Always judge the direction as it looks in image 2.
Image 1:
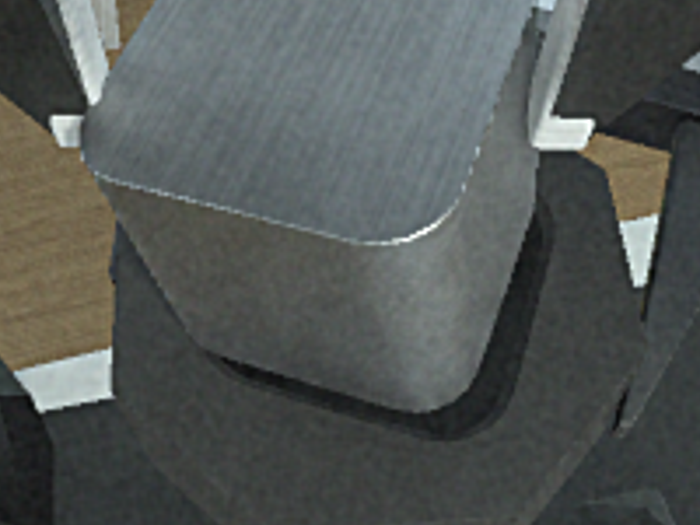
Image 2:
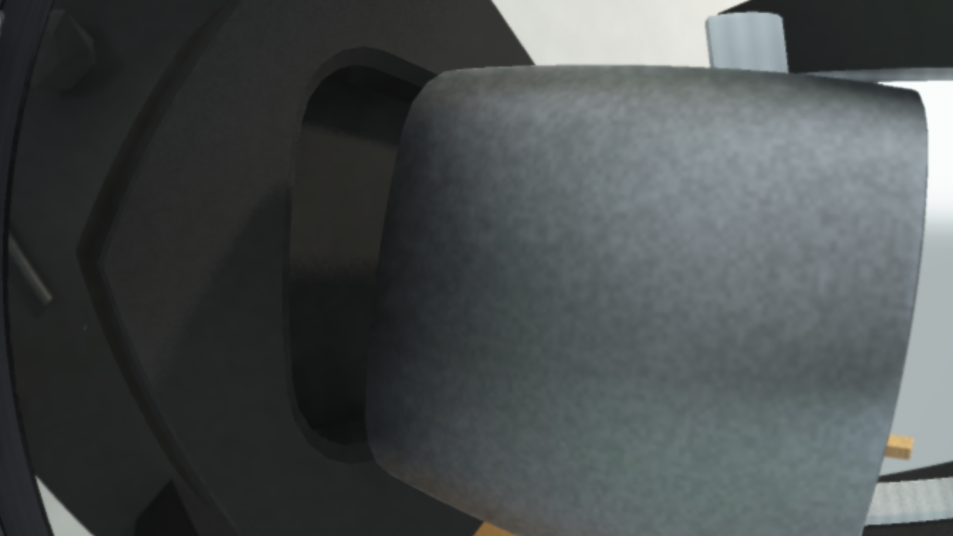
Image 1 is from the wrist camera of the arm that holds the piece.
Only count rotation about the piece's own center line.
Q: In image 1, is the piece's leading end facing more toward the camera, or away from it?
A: Away

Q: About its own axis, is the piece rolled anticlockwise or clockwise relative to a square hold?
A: Clockwise
